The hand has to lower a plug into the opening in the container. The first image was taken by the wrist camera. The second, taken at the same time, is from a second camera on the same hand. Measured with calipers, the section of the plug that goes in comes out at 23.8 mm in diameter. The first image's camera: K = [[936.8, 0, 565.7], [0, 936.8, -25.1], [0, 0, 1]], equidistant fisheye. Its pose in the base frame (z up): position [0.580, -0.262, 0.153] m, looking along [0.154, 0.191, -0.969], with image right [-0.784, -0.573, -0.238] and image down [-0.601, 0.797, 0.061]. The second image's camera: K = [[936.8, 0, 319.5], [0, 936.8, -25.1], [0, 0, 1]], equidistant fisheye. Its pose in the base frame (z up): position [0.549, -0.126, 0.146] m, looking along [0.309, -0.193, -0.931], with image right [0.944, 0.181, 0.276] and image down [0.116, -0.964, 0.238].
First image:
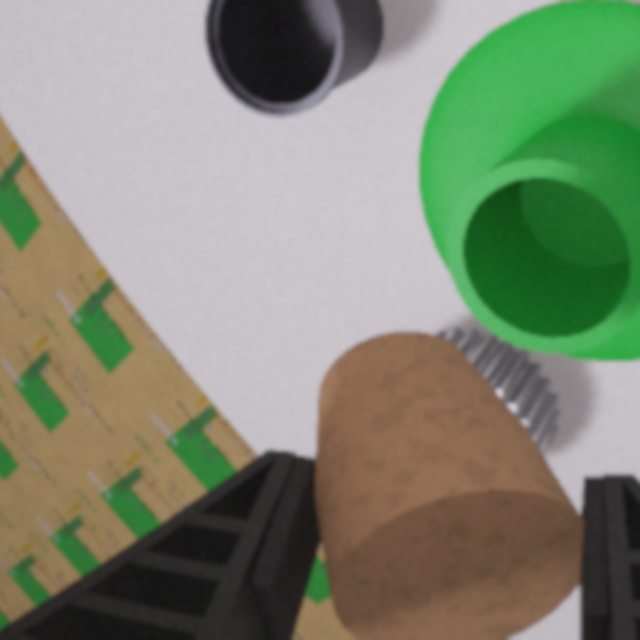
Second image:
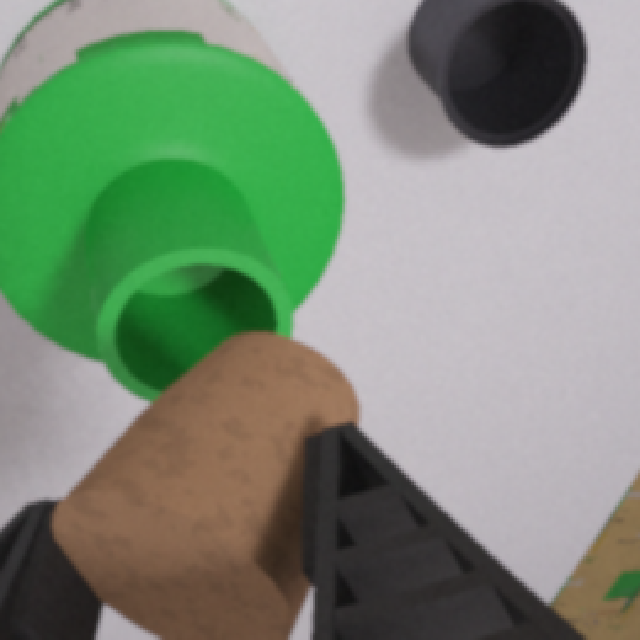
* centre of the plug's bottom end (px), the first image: (397, 394)
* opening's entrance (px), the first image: (544, 260)
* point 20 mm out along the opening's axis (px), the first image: (501, 316)
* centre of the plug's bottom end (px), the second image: (283, 395)
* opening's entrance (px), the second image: (197, 333)
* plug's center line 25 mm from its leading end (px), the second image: (186, 552)
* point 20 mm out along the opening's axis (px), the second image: (223, 420)
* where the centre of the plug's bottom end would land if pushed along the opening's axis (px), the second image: (232, 266)
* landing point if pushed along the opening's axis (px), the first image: (479, 300)
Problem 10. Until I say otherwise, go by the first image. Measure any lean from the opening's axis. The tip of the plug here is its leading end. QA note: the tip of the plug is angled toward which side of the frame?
Left
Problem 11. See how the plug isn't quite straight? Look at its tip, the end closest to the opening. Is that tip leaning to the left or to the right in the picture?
Left
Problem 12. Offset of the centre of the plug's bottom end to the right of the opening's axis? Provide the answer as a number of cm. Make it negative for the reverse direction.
-0.98
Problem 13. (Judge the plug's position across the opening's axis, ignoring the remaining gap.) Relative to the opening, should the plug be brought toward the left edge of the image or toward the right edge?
It should be brought toward the right edge.
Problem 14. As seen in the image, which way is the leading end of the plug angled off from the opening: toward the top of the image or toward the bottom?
top
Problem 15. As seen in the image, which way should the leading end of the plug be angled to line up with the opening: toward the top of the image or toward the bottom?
bottom
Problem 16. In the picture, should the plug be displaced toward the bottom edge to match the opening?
No
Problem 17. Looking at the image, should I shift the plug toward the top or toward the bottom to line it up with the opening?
Shift it toward the top of the image.
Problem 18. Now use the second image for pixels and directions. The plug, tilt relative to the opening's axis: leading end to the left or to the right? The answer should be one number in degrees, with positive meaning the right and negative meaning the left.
36
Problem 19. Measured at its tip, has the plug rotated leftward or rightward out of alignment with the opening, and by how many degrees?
Rightward, 36°
